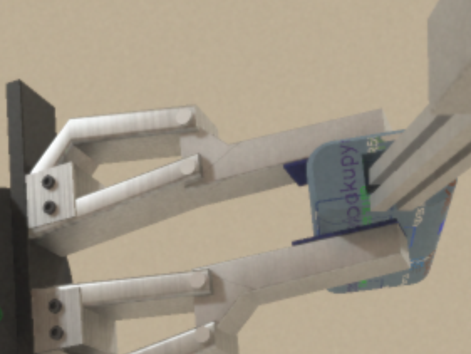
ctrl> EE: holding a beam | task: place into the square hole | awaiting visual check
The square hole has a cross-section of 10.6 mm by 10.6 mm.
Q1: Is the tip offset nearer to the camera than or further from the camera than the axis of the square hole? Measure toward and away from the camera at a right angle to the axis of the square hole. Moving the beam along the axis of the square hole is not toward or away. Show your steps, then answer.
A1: Tip at (390, 189), square hole at (386, 170)
Gap along the axis ≈ 4.1 mm
Pushed straight in, it lands at (390, 196)
Its miss has a component of 25.6 px nearer to the camera
Scale that way ≈ 3.94 px/mm
Offset = 25.6 / 3.94 = 6.5 mm
Answer: Nearer
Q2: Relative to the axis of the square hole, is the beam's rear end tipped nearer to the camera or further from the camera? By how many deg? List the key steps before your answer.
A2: Tip at (390, 189)
50 mm back along its center line: (461, 126)
If it were straight, that would be at (404, 82)
The difference has a component of 37.7 px nearer to the camera
At about 5.22 px/mm, that's 37.7 / 5.22 = 7.2 mm
Its rear end leans asin(7.2 / 50) = 8° that way, so its tip points further from the camera
Answer: 8° nearer
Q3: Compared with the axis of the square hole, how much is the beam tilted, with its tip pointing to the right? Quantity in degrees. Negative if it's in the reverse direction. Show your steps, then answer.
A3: Tip at (390, 189)
50 mm back along its center line: (461, 126)
If it were straight, that would be at (404, 82)
The difference has a component of 62.1 px to the right
At about 5.77 px/mm, that's 62.1 / 5.77 = 10.8 mm
Its rear end leans asin(10.8 / 50) = 12° that way, so its tip points to the left
Answer: -12
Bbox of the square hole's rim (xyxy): [361, 146, 411, 194]
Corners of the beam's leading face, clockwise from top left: (369, 169), (411, 168), (412, 210), (370, 211)
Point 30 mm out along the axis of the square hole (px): (392, 111)
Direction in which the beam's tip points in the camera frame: [0.02, -0.01, 1.00]
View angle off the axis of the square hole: 23°
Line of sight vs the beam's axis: 19°
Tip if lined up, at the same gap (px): (386, 163)
